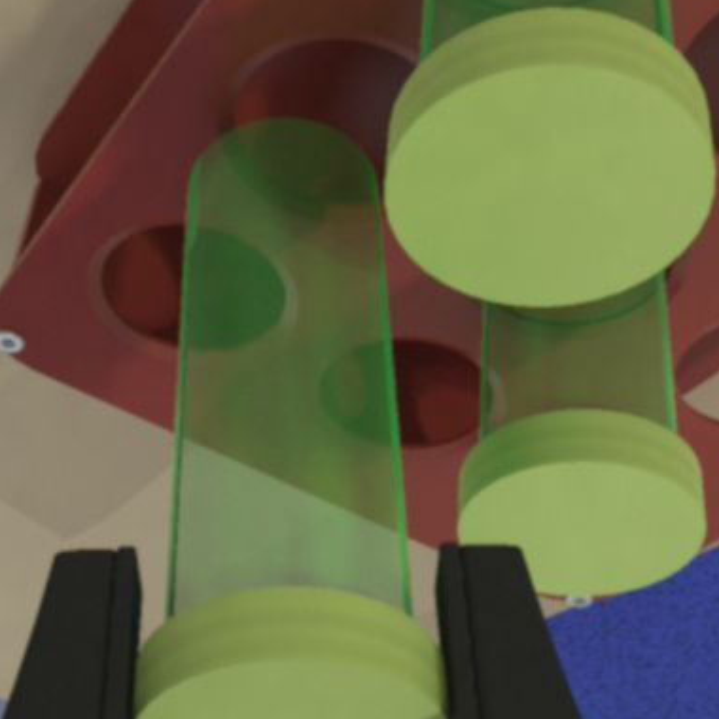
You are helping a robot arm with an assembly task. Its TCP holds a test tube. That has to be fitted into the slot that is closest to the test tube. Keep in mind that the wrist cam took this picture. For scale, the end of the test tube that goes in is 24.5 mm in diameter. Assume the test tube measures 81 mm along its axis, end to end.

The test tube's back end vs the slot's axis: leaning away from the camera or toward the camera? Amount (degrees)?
5 degrees toward

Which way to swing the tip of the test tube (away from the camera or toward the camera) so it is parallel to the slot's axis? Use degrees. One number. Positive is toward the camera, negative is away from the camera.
5

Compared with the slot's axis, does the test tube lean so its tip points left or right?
left

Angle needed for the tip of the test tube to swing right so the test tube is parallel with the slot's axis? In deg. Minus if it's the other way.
6

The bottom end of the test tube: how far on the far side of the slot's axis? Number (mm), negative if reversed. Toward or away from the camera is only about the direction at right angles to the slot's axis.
4.7

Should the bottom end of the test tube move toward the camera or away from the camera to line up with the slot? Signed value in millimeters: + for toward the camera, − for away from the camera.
4.7
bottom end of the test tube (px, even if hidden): (283, 192)
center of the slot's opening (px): (340, 133)
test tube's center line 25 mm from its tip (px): (284, 326)
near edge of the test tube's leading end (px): (289, 121)
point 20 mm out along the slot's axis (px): (328, 244)
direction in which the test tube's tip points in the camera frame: [-0.01, -0.76, 0.65]
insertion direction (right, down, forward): [0.10, -0.81, 0.58]
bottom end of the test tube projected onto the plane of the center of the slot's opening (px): (288, 155)
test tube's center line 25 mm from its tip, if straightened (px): (262, 338)
